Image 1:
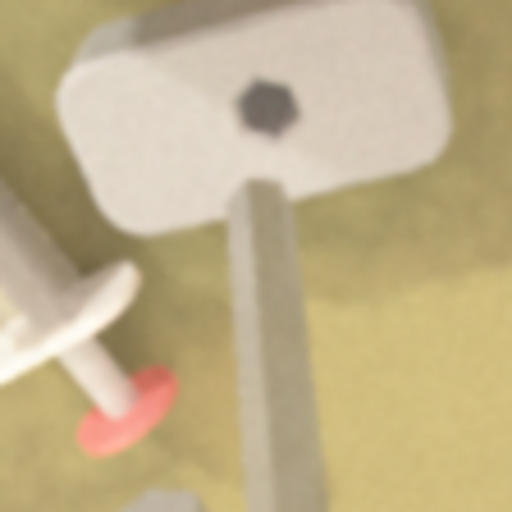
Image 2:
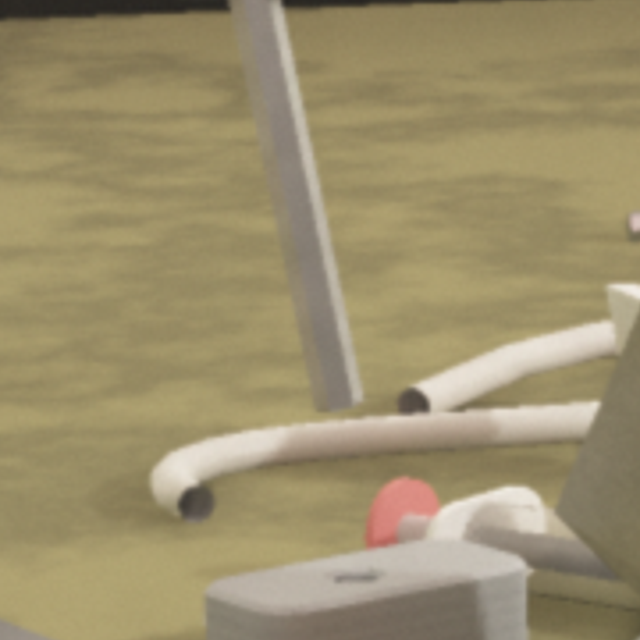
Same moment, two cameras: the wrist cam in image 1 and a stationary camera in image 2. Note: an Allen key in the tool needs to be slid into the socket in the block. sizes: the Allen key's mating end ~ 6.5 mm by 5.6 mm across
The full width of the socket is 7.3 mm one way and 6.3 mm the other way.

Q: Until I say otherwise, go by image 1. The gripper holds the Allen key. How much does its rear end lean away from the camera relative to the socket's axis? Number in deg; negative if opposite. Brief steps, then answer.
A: Tip at (259, 201)
30 mm back along its center line: (277, 394)
If it were straight, that would be at (221, 366)
The difference has a component of 17.2 px away from the camera
At about 10.08 px/mm, that's 17.2 / 10.08 = 1.7 mm
Its rear end leans asin(1.7 / 30) = 3° that way, so its tip points towards the camera
=> +3
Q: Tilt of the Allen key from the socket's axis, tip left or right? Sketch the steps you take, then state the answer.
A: Tip at (259, 201)
30 mm back along its center line: (277, 394)
If it were straight, that would be at (221, 366)
The difference has a component of 61.6 px right
At about 12.21 px/mm, that's 61.6 / 12.21 = 5.0 mm
Its rear end leans asin(5.0 / 30) = 10° that way, so its tip points left
=> left
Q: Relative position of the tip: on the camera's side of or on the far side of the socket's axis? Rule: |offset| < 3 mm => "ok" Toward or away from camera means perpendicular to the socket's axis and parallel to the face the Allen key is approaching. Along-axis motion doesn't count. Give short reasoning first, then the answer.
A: Image 1: tip at (259, 201), socket at (267, 111)
Image 2: tip at (340, 407), socket at (355, 574)
Let g be the gap along the axis, d the offset away from image 1's camera, and s the offset to the right in image 1
s ≈ 1.3 mm
In image 1 it looks 8.6 mm out along the axis: 0.41 g + 0.91 d - 0.01 s = 8.6
In image 2 it looks 22.1 mm out along the axis: 0.97 g + 0.23 d - 0.01 s = 22.1
Solving: g = 23.0 mm, d = -0.9 mm
=> ok
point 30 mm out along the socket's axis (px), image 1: (236, 239)
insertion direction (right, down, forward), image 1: [0.01, -0.57, 0.82]
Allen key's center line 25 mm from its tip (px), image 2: (301, 222)
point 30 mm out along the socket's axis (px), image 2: (348, 352)
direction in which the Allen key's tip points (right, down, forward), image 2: [0.23, 0.95, 0.20]
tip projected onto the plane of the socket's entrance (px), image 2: (345, 576)
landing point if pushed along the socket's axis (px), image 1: (280, 108)
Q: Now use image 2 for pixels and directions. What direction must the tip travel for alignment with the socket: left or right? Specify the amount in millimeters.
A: right, 1.3 mm
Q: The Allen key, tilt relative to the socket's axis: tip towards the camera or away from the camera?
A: towards
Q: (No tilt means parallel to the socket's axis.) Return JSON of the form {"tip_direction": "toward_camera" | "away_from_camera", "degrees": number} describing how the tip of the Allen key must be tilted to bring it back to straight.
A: {"tip_direction": "away_from_camera", "degrees": 3}
